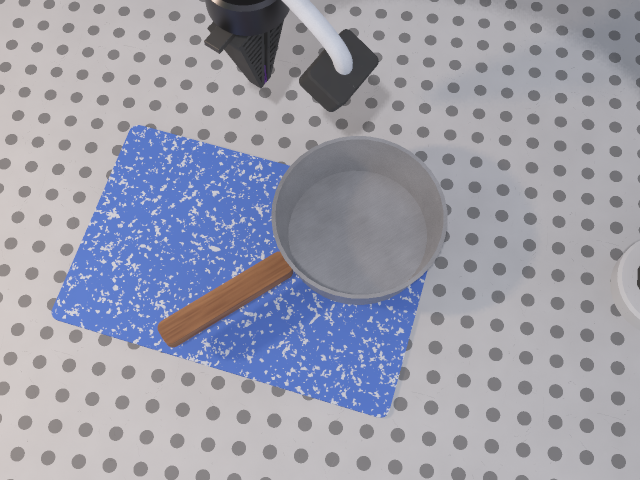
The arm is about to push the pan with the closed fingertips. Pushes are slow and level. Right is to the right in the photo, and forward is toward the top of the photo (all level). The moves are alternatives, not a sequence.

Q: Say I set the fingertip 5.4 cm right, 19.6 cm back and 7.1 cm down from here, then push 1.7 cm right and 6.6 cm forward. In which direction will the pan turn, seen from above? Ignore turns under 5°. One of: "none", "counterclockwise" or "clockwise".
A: none

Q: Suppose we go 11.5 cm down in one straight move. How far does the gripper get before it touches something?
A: About 10.4 cm

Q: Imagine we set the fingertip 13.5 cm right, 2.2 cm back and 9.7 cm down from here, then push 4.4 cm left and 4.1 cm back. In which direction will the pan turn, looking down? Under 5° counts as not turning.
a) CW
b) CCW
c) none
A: b

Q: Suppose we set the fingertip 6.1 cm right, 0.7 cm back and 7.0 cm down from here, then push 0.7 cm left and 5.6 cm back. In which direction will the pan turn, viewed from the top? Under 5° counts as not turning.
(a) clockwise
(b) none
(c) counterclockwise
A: c

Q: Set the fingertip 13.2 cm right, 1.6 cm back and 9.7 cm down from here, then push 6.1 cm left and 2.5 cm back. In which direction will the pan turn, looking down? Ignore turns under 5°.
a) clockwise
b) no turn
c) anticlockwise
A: c

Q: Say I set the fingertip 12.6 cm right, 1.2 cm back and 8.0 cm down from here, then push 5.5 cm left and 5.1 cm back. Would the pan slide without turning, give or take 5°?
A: No

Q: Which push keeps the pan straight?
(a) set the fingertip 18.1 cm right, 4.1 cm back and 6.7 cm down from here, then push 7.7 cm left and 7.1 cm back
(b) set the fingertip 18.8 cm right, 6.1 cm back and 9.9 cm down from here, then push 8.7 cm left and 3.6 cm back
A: (b)

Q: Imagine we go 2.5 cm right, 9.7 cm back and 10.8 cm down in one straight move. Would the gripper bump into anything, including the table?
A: Yes
